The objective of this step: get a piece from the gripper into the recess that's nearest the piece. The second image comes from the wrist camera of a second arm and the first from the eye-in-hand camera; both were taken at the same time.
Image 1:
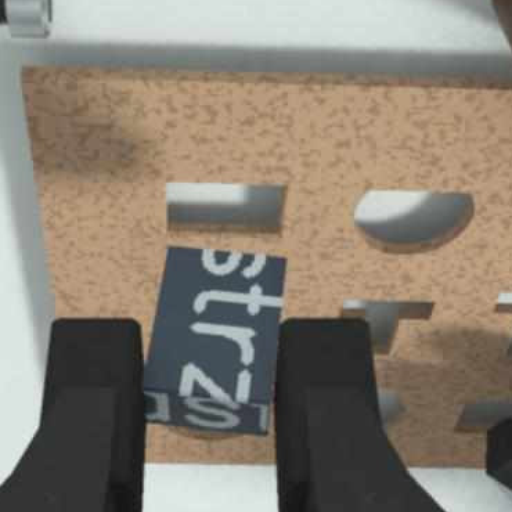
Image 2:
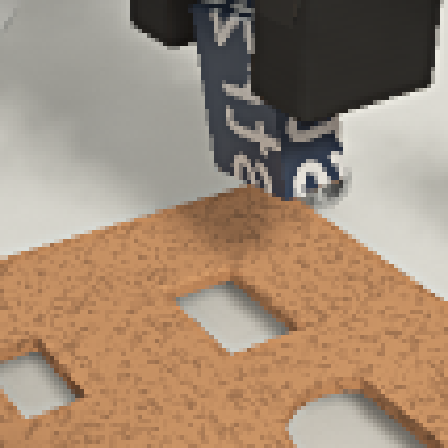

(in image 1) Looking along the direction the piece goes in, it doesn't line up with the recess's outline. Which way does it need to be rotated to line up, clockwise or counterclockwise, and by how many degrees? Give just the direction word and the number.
clockwise 2
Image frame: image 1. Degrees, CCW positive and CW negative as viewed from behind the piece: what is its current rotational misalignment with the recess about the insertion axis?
2°
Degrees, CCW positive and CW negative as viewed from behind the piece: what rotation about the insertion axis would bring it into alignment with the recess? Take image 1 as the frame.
-2°
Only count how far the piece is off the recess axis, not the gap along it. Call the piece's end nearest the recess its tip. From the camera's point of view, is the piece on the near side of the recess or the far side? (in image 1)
The near side.
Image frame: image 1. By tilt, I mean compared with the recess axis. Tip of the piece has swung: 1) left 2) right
2
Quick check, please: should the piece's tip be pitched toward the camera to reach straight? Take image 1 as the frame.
No
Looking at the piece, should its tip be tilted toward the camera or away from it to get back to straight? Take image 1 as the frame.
away
